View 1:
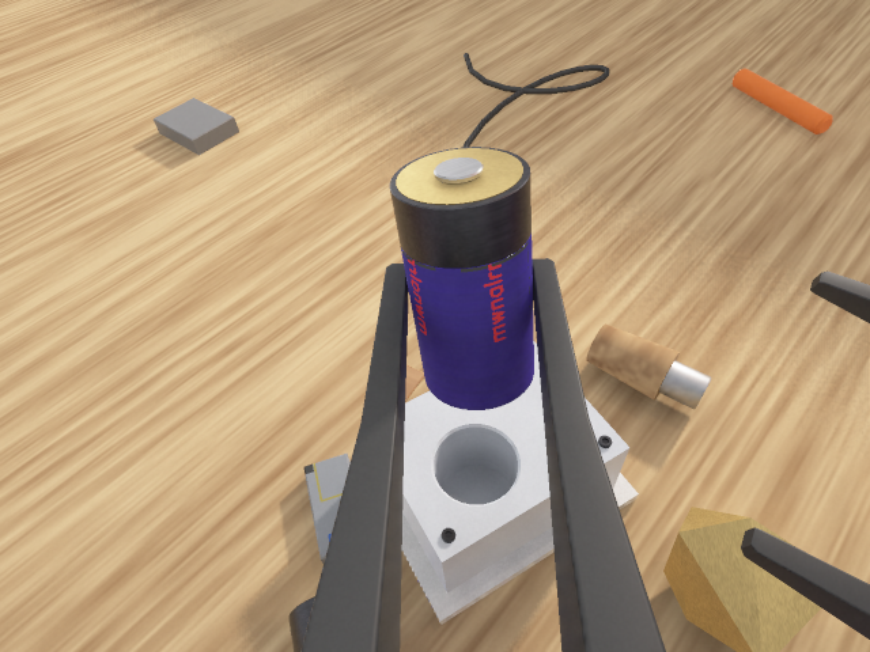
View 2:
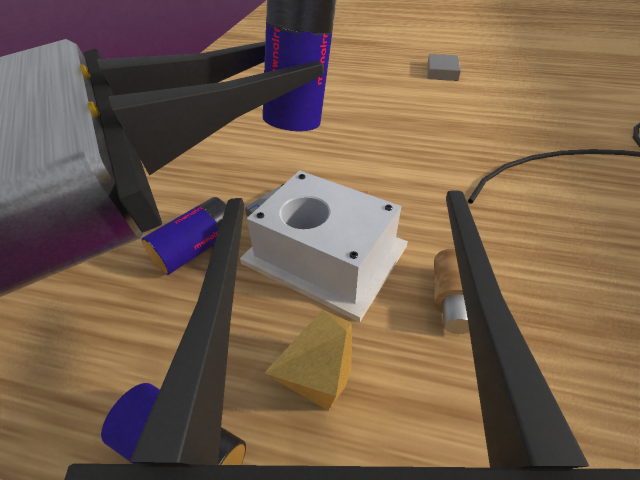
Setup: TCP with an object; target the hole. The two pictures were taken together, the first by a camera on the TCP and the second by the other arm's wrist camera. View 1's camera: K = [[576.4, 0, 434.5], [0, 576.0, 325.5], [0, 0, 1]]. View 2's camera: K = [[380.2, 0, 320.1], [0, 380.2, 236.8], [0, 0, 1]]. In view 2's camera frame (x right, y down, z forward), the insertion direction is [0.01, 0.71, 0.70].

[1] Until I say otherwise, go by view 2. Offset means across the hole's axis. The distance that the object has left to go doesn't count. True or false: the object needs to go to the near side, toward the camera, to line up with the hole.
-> False
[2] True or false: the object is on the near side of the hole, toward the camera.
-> True
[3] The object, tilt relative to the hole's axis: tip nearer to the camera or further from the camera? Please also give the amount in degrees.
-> Nearer, 8°
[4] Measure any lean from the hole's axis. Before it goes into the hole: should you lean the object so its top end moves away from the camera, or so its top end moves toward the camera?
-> toward
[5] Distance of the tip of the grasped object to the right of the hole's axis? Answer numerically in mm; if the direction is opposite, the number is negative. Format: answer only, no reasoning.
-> -3.7
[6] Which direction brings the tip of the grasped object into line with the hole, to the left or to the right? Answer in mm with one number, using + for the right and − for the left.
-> 3.7
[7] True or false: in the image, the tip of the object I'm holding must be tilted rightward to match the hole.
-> True
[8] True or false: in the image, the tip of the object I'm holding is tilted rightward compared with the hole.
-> False
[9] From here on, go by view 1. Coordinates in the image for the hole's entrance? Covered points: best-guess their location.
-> (475, 462)
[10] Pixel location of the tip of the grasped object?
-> (479, 370)
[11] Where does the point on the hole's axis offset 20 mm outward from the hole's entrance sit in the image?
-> (474, 431)
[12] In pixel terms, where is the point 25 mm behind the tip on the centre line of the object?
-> (470, 285)
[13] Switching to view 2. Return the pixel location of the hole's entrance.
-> (304, 211)
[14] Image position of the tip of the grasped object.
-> (291, 120)
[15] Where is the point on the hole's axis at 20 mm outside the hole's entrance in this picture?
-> (303, 182)
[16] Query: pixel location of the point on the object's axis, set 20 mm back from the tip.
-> (295, 73)
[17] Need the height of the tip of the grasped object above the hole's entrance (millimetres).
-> 56.9 mm
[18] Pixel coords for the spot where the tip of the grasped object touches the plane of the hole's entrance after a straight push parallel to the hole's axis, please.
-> (298, 215)
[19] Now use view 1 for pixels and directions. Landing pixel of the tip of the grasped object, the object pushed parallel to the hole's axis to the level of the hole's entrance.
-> (480, 476)
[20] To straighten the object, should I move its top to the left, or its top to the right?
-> Top to the right
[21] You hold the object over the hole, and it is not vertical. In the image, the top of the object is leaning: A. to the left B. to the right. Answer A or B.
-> A
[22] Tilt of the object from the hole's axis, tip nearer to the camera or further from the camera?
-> Nearer
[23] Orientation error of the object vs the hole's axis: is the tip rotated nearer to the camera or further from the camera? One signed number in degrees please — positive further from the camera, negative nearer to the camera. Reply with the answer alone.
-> -11
